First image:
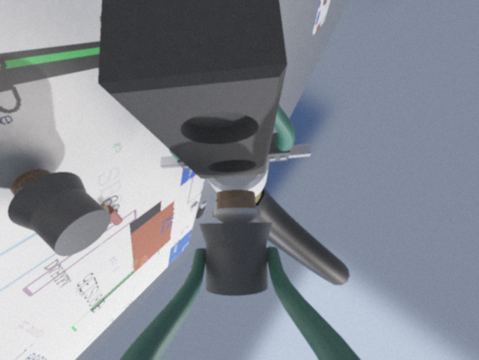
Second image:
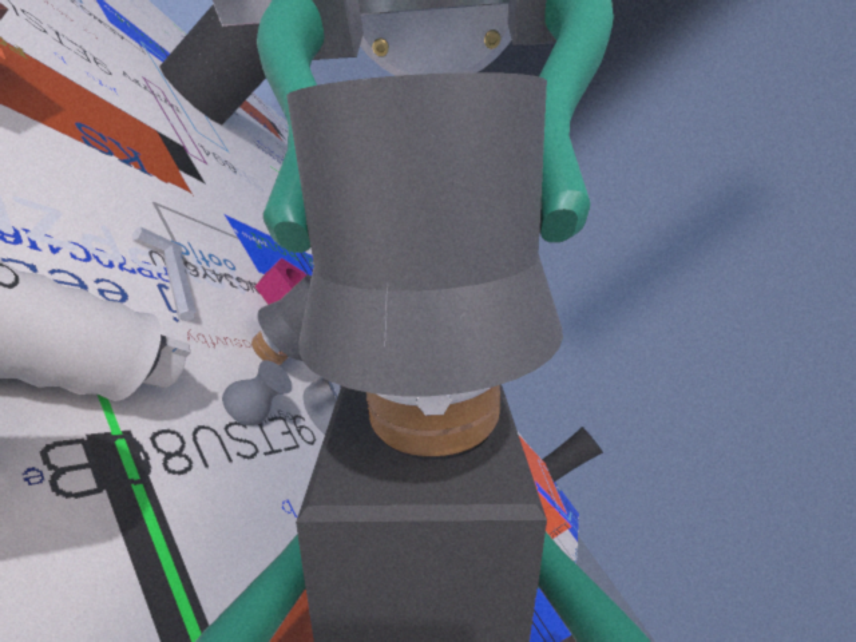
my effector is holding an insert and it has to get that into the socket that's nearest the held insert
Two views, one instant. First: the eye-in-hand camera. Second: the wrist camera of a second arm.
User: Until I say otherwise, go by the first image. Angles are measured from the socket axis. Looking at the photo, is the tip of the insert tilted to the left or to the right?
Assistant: To the right.
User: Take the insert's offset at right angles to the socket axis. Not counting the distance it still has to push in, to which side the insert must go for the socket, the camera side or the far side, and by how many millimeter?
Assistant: To the camera side, 14.2 mm.
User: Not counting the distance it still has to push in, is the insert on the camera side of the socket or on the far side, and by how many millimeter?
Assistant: On the far side, 14.2 mm.
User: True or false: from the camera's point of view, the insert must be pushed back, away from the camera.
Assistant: False
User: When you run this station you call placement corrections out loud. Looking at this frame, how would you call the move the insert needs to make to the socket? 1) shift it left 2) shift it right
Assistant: 1
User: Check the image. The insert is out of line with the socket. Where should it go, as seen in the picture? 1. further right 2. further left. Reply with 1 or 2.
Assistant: 2
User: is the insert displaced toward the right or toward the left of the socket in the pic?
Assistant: toward the right
